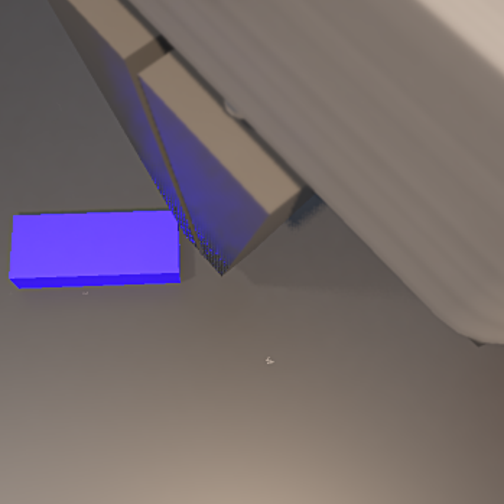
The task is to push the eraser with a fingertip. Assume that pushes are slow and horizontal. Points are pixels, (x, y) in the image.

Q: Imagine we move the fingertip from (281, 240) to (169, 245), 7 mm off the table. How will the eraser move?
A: It slides along with almost no turn.

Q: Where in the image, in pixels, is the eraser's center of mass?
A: (97, 249)
